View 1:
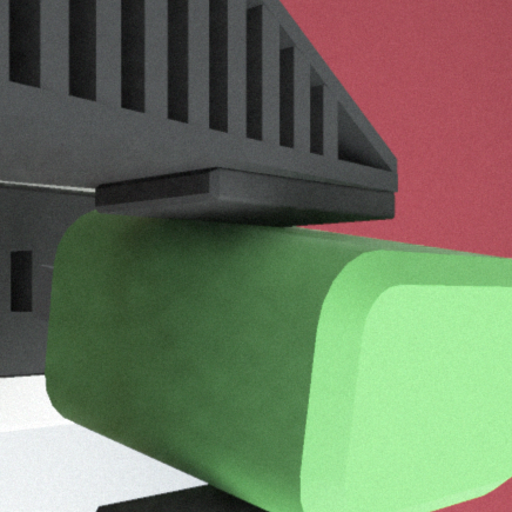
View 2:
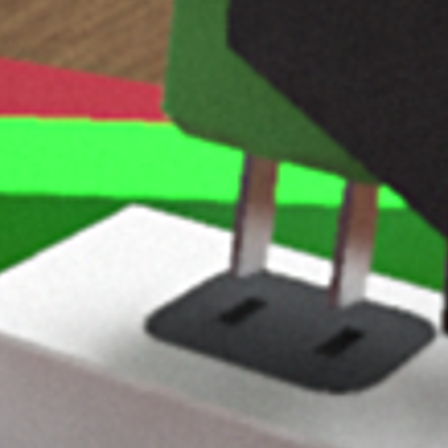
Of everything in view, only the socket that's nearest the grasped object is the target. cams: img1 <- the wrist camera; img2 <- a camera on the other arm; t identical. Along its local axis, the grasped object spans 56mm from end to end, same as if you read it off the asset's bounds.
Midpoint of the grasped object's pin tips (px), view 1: (88, 291)
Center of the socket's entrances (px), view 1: (68, 281)
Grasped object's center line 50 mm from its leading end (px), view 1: (401, 376)
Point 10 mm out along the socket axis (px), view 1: (114, 280)
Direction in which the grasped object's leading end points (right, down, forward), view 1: [-0.75, -0.16, 0.64]
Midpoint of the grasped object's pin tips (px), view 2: (295, 289)
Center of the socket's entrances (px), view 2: (290, 326)
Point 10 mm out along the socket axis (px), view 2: (294, 243)
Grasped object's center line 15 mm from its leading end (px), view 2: (313, 158)
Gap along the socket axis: 0.0039 m
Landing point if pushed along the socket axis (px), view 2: (293, 321)
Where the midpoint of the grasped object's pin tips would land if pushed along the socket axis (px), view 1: (71, 291)
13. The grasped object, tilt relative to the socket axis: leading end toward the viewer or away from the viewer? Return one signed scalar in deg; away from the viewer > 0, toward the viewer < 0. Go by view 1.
1
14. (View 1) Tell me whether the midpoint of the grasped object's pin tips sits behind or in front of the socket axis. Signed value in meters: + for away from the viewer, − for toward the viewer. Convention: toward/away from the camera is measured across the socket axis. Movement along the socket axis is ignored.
0.0003
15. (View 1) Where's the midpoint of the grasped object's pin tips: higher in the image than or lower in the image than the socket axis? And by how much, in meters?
Lower, 0.0013 m
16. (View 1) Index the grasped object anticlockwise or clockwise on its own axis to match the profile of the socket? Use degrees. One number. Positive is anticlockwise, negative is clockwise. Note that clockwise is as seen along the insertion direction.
0
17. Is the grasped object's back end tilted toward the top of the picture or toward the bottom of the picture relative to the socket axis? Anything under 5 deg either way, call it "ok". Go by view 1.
Down
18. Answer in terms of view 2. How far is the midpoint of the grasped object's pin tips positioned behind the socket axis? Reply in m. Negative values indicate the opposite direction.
0.0013
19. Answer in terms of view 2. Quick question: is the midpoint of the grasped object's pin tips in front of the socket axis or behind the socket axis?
Behind
